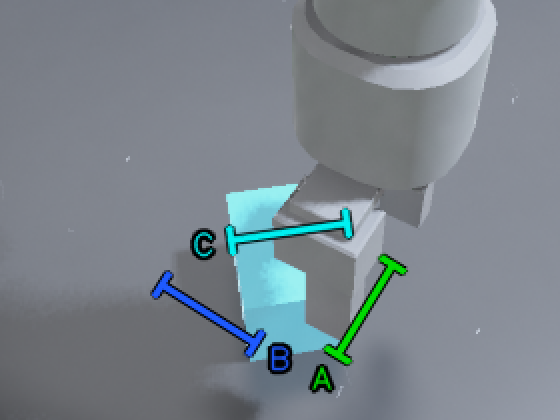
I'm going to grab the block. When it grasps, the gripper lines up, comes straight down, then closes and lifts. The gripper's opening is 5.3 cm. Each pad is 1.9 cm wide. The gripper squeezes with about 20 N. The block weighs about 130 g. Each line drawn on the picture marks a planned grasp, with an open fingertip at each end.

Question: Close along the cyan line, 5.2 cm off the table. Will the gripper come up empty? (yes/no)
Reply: yes
